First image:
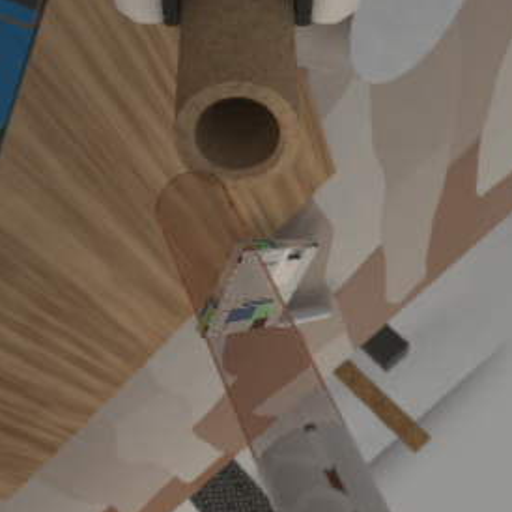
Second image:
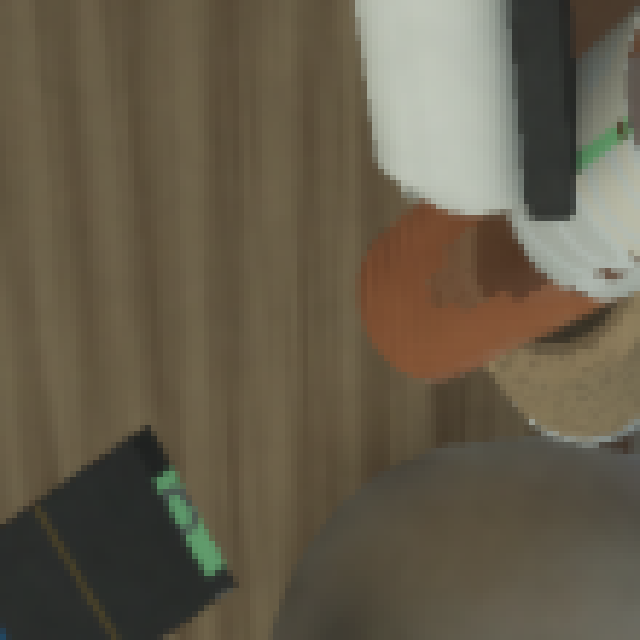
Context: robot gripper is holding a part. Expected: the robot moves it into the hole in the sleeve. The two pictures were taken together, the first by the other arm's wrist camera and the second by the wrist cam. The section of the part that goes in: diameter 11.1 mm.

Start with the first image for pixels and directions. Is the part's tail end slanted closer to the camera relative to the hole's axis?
yes
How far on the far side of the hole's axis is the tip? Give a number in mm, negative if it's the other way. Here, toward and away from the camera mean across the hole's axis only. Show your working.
Tip at [190, 201], hole at [237, 140]
Gap along the axis ≈ 4.4 mm
Pushed straight in, it lands at [191, 180]
Its miss has a component of 41.8 px farther from the camera
Scale that way ≈ 5.64 px/mm
Offset = 41.8 / 5.64 = 7.4 mm
So: 7.4
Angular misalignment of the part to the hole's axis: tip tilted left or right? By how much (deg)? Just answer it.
18° left
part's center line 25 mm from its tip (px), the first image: [244, 320]
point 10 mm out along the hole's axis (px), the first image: [237, 192]
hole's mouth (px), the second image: [549, 254]
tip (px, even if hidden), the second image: [427, 301]
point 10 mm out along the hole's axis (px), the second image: [539, 229]
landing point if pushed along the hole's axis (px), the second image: [434, 310]
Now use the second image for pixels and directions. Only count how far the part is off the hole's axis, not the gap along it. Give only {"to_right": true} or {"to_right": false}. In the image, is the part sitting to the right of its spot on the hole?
{"to_right": false}
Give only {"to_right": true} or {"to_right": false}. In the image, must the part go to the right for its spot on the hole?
{"to_right": true}
